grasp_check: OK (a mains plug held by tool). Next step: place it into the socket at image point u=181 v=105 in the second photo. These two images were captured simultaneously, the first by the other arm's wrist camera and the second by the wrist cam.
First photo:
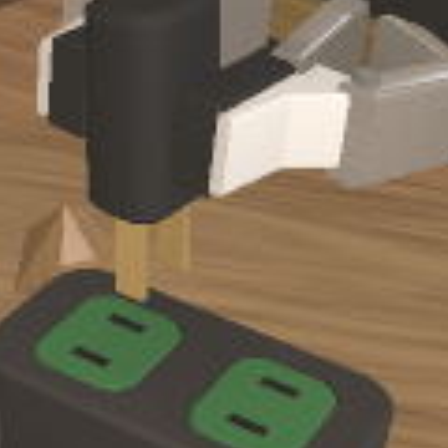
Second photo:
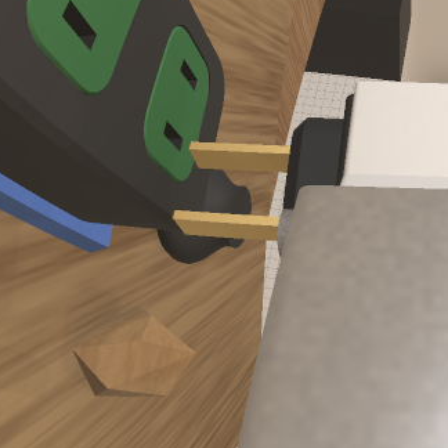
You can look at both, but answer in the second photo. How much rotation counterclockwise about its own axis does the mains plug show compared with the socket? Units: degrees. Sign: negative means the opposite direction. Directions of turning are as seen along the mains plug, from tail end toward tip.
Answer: -8
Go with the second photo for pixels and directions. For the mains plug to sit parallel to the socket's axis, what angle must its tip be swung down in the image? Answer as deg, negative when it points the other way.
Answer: 1
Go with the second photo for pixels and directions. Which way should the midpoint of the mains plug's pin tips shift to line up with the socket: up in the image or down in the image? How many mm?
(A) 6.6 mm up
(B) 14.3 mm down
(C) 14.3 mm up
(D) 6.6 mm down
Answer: C
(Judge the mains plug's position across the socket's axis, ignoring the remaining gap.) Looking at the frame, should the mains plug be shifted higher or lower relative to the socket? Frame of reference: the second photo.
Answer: Higher
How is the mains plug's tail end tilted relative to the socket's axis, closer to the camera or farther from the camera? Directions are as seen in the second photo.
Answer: Farther
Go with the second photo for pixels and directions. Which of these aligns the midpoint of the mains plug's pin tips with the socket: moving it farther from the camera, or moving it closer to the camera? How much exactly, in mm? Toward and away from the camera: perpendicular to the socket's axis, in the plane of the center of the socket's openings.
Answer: 6.1 mm farther
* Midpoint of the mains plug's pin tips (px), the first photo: (151, 281)
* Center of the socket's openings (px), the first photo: (109, 339)
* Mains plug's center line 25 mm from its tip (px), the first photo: (152, 163)
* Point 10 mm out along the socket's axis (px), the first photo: (113, 294)
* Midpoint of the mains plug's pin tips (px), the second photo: (185, 187)
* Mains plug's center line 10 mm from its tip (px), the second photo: (241, 191)
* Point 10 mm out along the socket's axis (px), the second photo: (231, 105)
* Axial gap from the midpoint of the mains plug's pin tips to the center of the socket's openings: 4.3 mm
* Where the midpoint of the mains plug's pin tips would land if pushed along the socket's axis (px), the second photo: (163, 186)
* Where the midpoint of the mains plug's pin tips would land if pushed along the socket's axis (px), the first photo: (149, 299)
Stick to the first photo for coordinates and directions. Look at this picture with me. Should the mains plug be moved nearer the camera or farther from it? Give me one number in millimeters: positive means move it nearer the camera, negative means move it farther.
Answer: +14.0 mm
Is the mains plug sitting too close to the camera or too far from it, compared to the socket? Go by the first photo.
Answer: Too far
